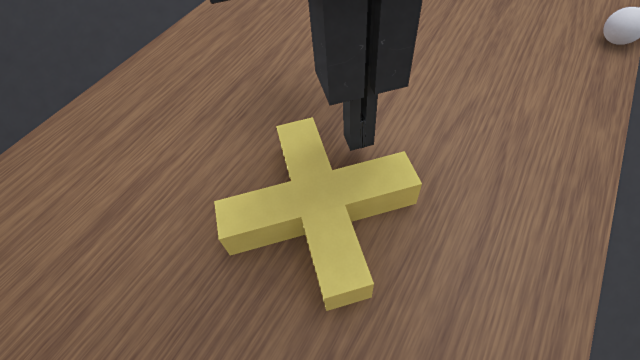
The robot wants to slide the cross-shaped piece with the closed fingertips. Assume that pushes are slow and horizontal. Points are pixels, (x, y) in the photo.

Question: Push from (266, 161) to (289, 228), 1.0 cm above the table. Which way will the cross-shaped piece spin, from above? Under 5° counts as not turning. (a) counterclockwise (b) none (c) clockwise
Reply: a
